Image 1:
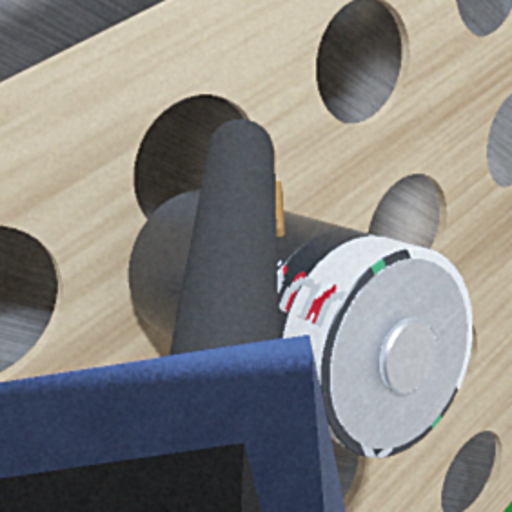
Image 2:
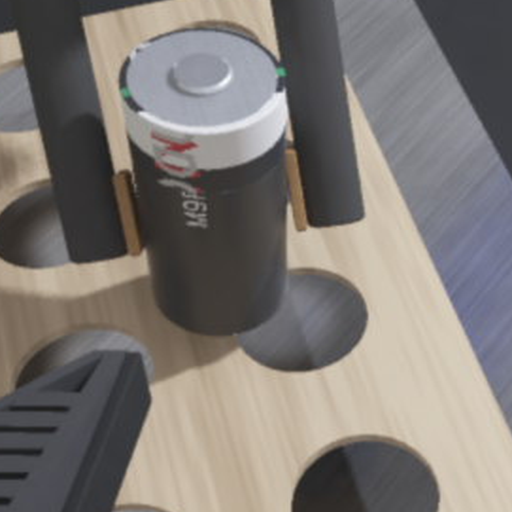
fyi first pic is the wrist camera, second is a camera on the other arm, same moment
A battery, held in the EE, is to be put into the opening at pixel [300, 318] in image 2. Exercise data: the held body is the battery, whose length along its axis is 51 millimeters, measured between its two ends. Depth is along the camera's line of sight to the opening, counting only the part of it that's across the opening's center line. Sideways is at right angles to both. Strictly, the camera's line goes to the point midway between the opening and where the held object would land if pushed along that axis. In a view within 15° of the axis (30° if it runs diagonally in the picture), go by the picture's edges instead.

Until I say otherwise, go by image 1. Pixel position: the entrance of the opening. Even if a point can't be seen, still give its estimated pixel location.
[200, 167]

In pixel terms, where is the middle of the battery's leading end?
[195, 263]

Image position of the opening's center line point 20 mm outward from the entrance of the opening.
[268, 195]

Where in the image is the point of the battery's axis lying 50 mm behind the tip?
[404, 353]

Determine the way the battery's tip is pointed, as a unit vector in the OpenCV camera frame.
[-0.58, -0.09, 0.81]

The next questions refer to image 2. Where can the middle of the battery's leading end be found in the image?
[220, 285]

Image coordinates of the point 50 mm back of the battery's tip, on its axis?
[202, 76]

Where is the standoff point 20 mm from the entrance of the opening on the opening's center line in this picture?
[288, 248]

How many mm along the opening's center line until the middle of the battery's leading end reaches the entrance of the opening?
4.4 mm

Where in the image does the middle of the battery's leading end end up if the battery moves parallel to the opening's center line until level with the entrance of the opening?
[224, 299]

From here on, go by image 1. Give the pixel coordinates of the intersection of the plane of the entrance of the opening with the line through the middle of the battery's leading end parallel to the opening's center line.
[182, 255]

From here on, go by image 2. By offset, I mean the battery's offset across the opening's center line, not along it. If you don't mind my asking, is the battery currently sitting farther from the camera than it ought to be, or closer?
farther

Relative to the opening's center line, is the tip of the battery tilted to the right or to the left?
Left

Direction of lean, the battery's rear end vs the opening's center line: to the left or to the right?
Right
